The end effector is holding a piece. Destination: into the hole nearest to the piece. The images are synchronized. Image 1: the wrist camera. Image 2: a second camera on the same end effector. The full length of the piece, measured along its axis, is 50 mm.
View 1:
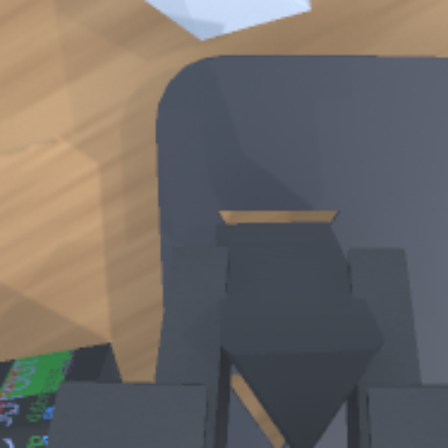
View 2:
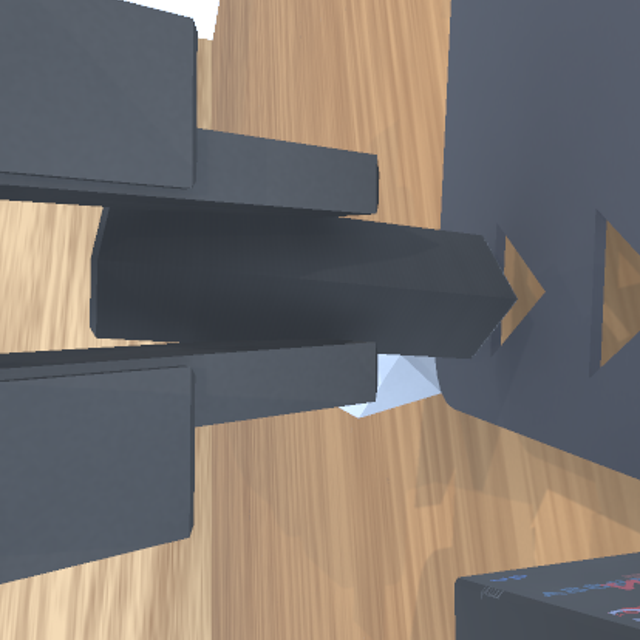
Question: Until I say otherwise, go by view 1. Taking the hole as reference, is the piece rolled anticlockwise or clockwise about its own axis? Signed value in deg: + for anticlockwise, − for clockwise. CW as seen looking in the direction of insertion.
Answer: 0

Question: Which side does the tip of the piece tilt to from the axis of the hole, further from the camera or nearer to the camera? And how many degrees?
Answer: further, 2°

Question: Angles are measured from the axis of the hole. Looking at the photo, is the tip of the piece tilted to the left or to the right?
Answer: To the left.

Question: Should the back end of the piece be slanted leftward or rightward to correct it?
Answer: It should be slanted leftward.
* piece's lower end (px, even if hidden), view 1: (271, 252)
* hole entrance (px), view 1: (278, 244)
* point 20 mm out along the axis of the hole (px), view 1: (282, 290)
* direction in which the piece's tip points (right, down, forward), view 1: [-0.09, -0.30, 0.95]
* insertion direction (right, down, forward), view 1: [-0.04, -0.34, 0.94]
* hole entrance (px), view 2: (509, 290)
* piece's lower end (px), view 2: (493, 298)
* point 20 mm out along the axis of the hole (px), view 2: (373, 284)
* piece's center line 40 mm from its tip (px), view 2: (187, 269)
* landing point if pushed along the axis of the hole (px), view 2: (510, 298)
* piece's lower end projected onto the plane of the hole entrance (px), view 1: (271, 246)

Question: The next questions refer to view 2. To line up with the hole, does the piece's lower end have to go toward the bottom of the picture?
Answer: no

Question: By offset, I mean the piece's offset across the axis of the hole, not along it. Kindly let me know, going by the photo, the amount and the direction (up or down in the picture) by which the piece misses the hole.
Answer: Down, 1 mm
